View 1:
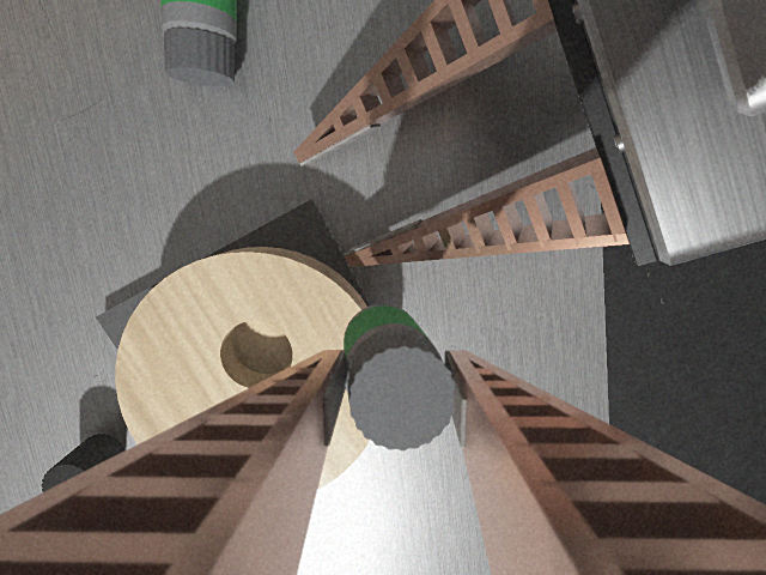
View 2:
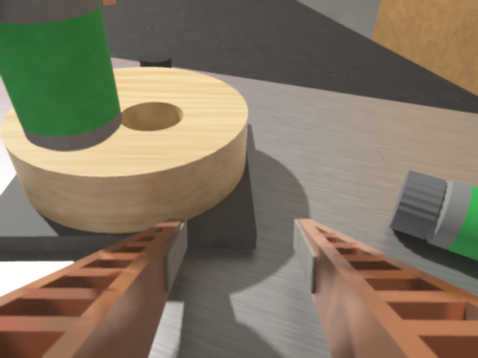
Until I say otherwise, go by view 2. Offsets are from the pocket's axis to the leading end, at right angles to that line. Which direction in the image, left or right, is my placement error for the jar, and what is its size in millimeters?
Left, 23.3 mm
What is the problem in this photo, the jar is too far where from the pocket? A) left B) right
A
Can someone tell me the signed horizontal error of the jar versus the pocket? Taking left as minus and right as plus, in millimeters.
-23.3 mm
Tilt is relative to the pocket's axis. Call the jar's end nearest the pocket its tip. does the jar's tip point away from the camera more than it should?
yes
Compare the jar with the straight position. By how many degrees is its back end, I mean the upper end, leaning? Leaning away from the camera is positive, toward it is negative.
-3°
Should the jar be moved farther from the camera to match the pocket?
Yes
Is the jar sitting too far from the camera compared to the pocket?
No
